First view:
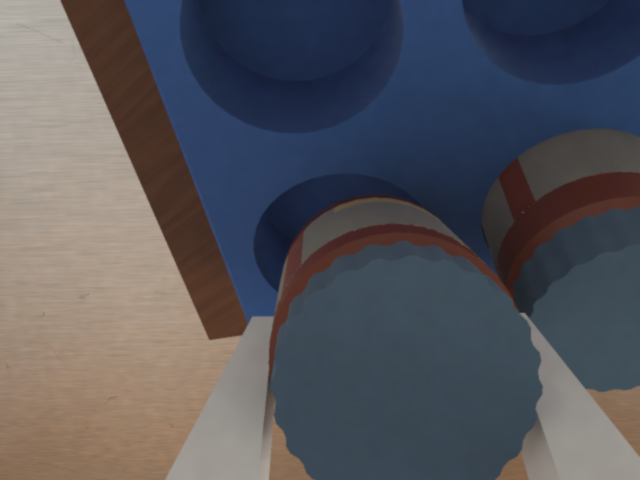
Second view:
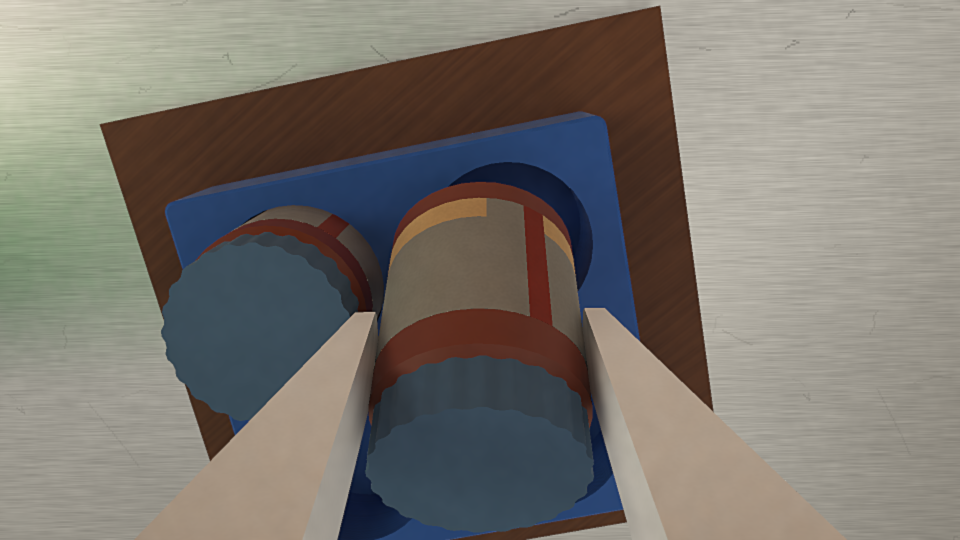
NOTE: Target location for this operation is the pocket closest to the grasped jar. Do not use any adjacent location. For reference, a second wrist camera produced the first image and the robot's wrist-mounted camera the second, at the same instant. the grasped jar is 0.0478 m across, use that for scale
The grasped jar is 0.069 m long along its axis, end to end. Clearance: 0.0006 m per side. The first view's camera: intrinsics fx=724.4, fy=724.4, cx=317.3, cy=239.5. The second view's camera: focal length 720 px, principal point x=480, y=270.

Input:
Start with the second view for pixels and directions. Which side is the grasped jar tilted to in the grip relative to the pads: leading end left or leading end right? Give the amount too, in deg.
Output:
right, 1°

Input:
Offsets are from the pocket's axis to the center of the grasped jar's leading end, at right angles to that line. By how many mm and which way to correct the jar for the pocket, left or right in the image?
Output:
7 mm right

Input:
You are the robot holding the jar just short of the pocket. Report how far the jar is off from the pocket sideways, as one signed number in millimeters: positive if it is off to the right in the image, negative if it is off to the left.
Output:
-7 mm

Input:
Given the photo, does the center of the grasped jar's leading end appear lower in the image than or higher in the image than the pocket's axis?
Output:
higher

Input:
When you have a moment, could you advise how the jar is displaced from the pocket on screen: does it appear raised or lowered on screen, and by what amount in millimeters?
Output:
Raised, 2 mm

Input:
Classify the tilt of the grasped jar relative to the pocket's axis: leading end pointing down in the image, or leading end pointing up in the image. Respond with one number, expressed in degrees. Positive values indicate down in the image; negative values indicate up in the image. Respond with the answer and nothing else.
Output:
-28
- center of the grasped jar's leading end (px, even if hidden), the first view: x=373, y=284
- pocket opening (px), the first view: x=343, y=248
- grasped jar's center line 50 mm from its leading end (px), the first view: x=394, y=349
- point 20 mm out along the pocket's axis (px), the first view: x=346, y=299
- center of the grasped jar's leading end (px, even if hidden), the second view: x=482, y=250
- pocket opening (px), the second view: x=507, y=247
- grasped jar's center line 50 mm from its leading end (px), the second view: x=480, y=399
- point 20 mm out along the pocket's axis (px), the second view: x=510, y=264
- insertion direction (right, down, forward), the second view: [0.00, -0.25, 0.97]
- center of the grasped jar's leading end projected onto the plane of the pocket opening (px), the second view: x=482, y=240
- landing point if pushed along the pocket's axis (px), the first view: x=370, y=254
